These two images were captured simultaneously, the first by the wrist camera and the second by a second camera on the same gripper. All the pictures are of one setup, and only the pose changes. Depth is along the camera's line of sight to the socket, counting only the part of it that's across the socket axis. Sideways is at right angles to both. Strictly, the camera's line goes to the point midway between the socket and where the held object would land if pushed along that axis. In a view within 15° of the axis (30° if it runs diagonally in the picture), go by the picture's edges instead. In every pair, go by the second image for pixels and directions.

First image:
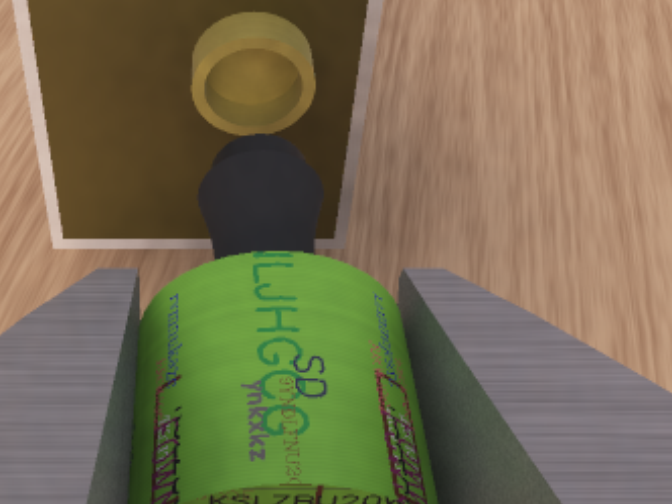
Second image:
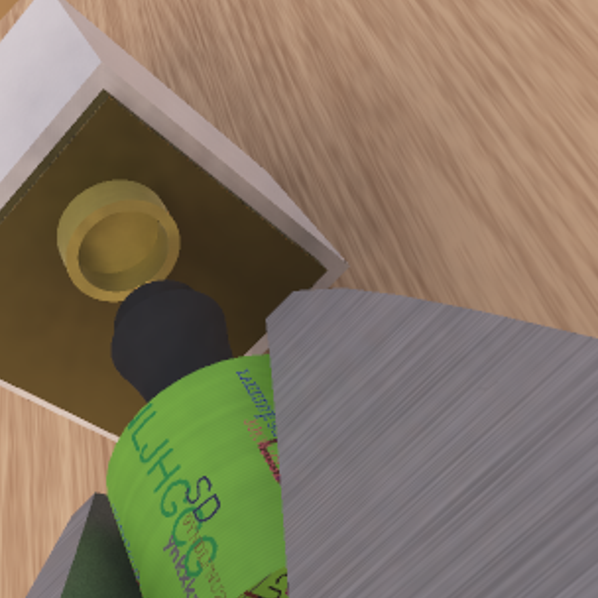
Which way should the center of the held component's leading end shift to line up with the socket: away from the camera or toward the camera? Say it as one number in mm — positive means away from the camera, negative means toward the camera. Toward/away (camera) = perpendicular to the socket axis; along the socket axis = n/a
0.0
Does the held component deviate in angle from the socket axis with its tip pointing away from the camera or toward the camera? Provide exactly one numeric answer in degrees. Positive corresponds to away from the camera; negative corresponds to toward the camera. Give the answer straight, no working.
0
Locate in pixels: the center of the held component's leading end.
[157, 316]
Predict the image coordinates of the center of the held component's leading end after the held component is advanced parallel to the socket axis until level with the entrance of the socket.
[124, 252]
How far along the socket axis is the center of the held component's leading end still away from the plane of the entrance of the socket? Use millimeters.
17.4 mm

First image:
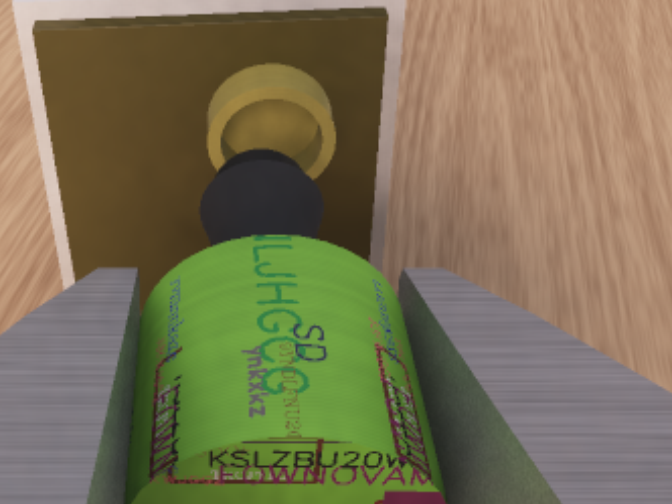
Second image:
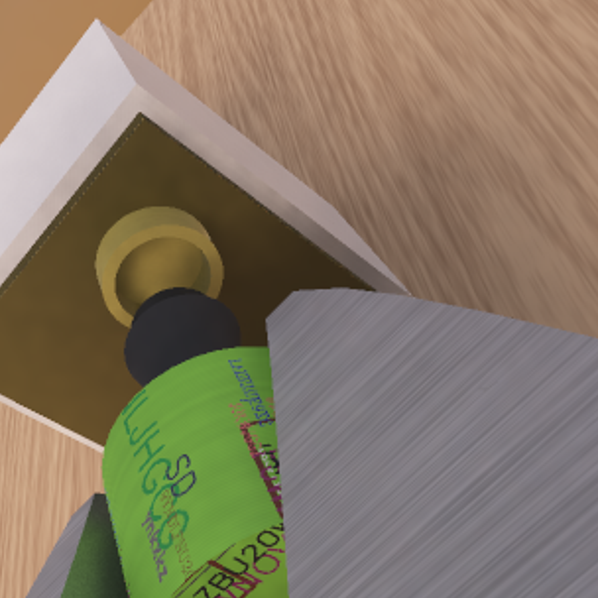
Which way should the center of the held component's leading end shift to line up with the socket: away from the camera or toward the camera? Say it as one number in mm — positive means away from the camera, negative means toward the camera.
-2.4
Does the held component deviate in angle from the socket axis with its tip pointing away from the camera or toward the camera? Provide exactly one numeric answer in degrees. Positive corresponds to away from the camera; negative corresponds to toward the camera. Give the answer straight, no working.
0
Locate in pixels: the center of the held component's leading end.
[174, 324]
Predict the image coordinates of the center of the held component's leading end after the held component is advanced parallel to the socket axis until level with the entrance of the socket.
[162, 296]
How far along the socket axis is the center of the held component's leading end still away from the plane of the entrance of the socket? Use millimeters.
8.1 mm

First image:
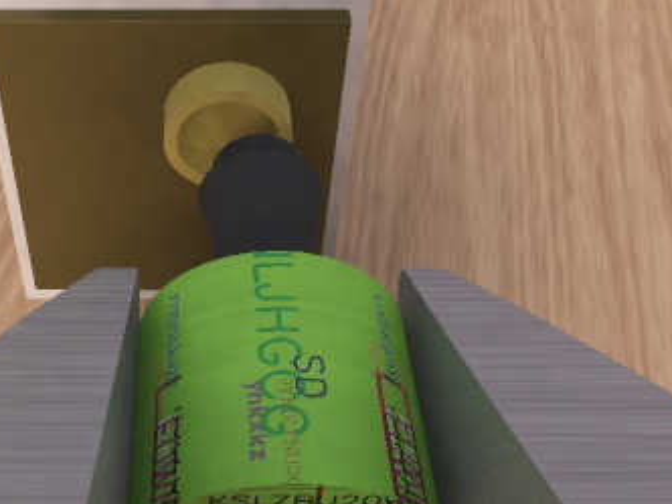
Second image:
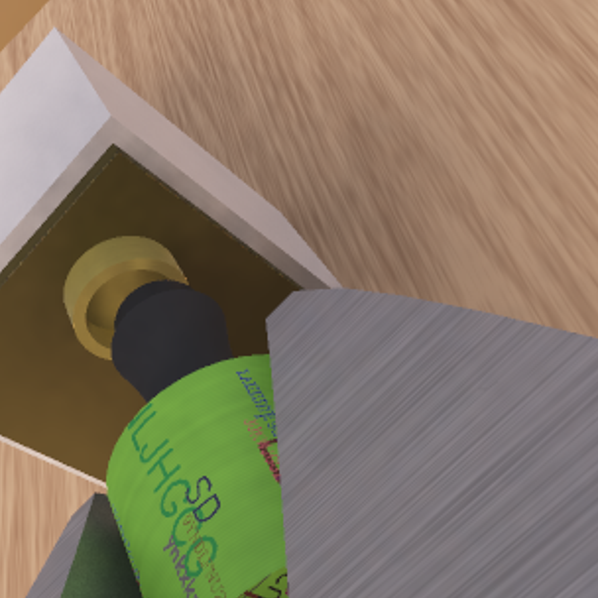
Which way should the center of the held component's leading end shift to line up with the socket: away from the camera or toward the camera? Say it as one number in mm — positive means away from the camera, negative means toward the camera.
3.3
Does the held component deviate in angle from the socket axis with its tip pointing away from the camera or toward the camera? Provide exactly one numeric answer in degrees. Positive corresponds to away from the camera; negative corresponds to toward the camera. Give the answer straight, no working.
-1
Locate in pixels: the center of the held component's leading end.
[157, 316]
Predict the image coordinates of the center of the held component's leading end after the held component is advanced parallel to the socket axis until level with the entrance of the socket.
[142, 287]
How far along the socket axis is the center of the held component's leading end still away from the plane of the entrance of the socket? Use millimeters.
7.6 mm

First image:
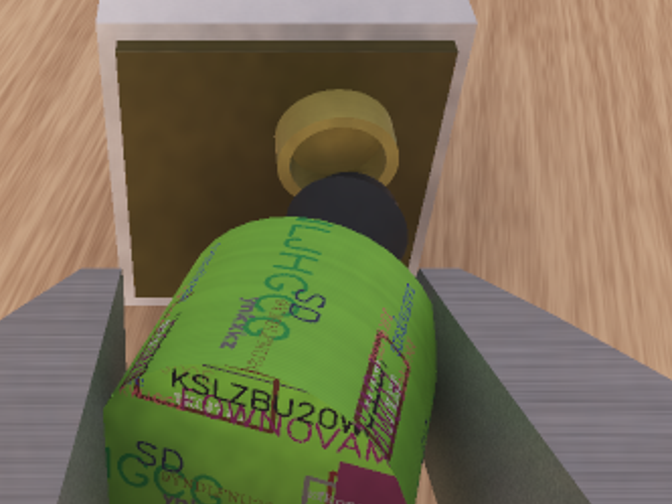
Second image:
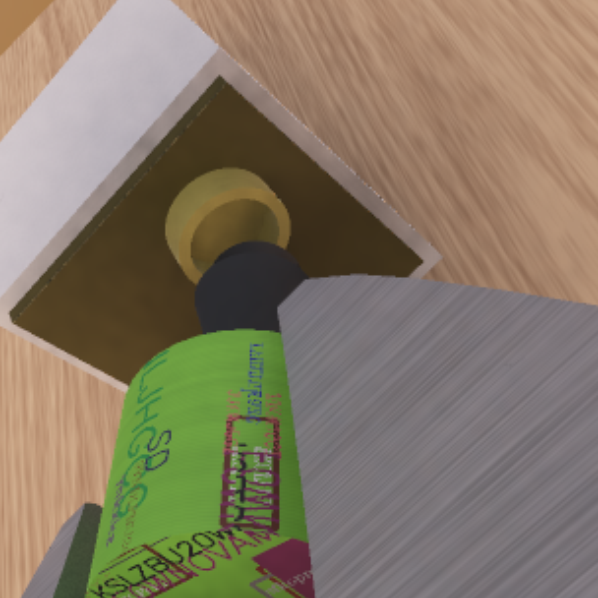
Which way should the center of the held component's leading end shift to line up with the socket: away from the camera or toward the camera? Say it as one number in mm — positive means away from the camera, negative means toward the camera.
3.5
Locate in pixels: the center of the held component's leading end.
[256, 276]
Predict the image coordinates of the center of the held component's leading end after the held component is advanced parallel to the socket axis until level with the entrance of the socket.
[221, 228]
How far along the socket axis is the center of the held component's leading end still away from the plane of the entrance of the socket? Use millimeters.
13.6 mm

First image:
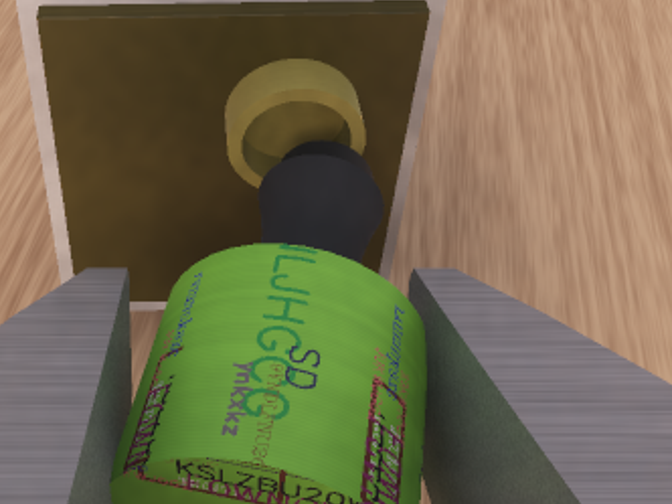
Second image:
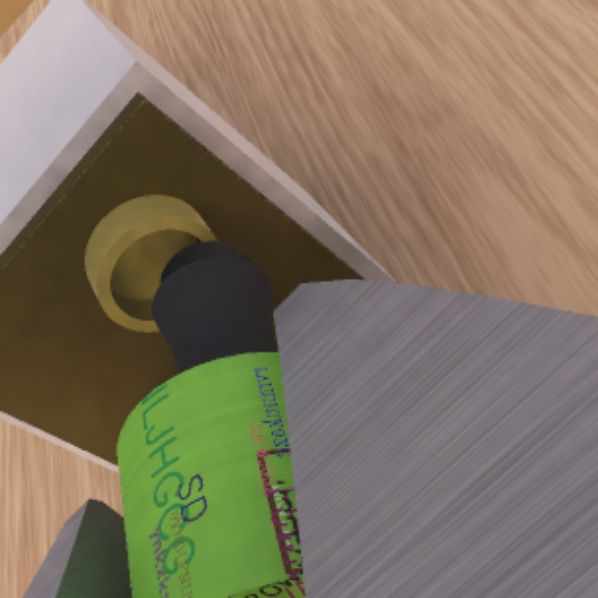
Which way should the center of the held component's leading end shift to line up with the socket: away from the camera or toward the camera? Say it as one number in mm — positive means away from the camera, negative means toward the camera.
-2.8
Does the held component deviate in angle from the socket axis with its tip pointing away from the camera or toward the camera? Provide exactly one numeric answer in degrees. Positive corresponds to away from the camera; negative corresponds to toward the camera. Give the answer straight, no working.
-3
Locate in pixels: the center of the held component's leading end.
[206, 275]
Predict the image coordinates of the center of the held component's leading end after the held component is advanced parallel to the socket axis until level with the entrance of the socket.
[201, 269]
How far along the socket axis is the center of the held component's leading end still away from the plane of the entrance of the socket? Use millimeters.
1.7 mm

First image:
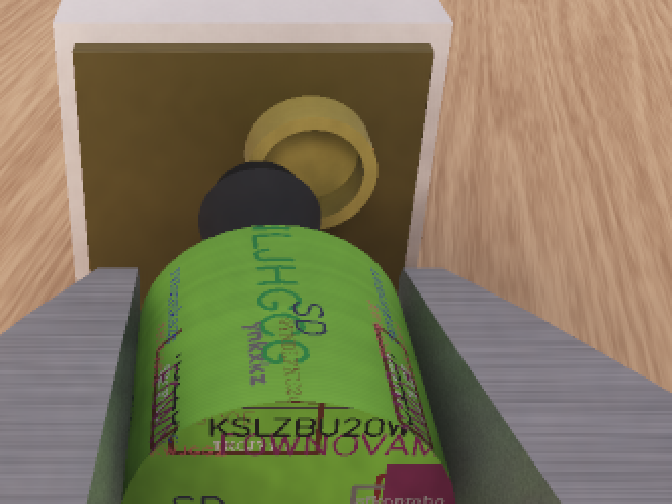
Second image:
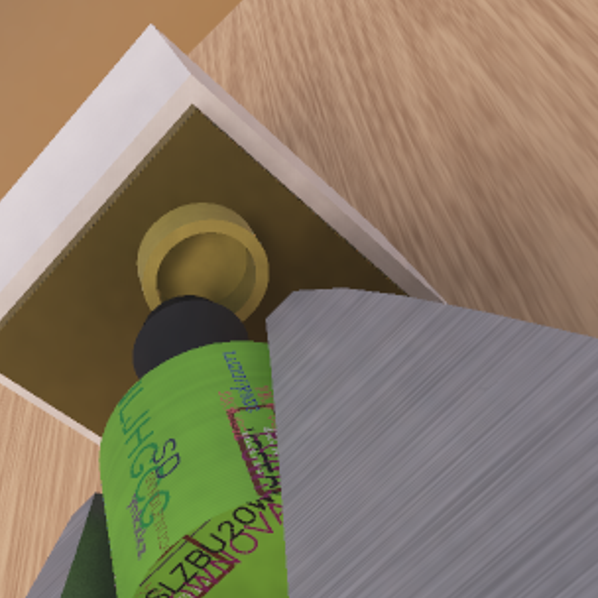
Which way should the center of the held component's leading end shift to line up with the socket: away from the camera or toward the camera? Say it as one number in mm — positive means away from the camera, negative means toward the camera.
-5.4
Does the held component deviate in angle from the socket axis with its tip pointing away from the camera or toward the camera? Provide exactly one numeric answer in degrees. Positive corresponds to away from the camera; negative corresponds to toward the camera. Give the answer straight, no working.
0
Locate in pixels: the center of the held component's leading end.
[184, 333]
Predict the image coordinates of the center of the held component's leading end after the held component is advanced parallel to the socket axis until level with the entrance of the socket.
[181, 324]
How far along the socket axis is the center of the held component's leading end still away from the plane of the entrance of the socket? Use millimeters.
2.6 mm
